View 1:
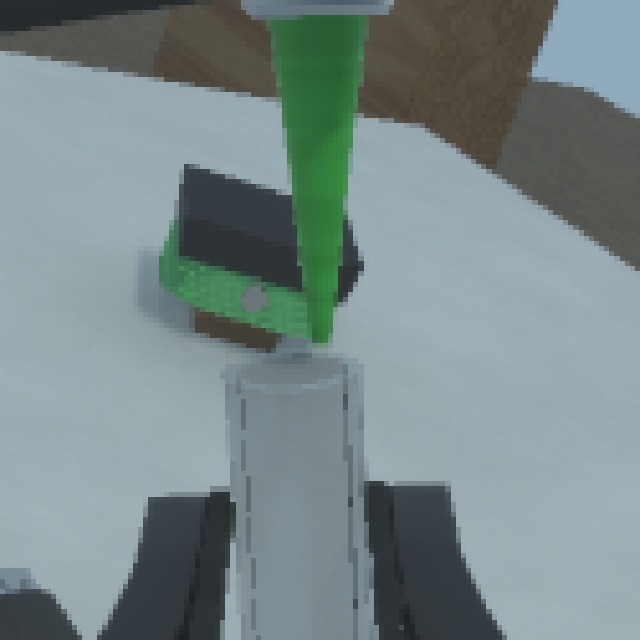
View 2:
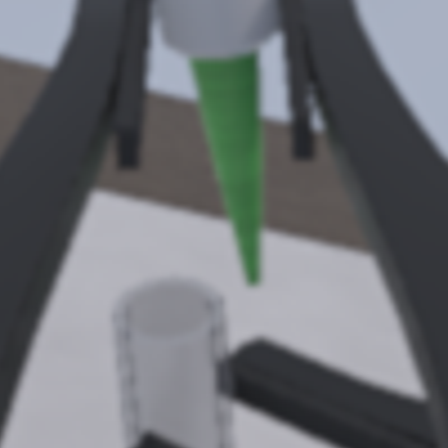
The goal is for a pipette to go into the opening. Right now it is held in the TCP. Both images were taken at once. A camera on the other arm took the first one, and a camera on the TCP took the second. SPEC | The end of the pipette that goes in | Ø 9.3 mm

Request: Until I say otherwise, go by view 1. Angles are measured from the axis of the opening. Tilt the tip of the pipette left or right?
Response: Right
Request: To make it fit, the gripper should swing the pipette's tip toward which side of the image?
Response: Right
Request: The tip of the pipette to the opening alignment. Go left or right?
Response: left
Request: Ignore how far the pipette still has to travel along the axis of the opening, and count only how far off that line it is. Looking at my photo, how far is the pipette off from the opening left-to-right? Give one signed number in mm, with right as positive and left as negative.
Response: +3 mm
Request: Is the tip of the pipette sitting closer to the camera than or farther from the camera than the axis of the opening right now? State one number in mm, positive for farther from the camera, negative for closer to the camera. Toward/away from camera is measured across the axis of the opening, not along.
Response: -11
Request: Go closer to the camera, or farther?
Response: Farther.
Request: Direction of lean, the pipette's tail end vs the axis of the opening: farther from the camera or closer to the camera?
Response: farther
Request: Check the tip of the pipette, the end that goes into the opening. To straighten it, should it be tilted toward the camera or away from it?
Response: Away from it
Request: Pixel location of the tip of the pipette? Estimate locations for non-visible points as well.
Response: [320, 344]
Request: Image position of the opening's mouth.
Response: [291, 369]
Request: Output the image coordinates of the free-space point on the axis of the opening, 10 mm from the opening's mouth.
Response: [286, 276]
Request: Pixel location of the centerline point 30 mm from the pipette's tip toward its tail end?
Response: [317, 32]
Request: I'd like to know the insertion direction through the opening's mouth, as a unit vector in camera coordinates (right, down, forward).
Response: [0.06, 0.97, 0.22]
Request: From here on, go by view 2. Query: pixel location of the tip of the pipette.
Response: [253, 283]
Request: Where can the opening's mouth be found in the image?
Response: [168, 309]
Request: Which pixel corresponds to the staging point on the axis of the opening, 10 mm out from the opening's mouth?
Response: [162, 239]
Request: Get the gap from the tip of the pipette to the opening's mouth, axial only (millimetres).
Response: 6 mm
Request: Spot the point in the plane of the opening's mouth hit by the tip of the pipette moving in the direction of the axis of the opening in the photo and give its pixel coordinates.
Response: [256, 324]
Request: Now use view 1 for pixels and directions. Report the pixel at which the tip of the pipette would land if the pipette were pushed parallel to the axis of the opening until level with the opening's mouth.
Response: [323, 402]
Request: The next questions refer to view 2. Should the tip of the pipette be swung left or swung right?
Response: It should be swung left.
